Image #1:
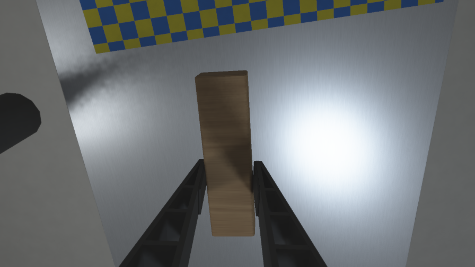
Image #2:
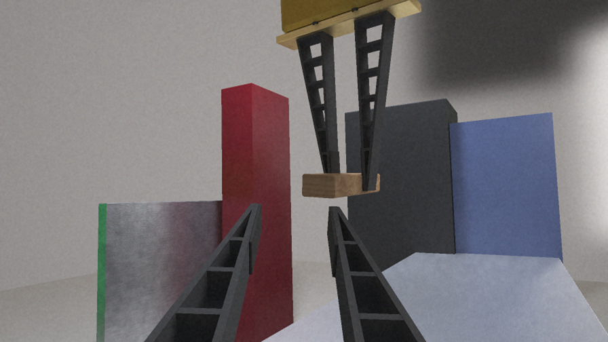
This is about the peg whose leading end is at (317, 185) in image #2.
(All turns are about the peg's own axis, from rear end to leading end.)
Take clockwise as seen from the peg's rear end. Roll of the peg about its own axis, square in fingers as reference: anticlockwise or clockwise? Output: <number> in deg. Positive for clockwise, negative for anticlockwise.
-5
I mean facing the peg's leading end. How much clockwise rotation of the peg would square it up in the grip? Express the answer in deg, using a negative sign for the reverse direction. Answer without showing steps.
-5
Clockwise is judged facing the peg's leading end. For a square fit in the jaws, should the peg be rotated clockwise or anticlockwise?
Anticlockwise
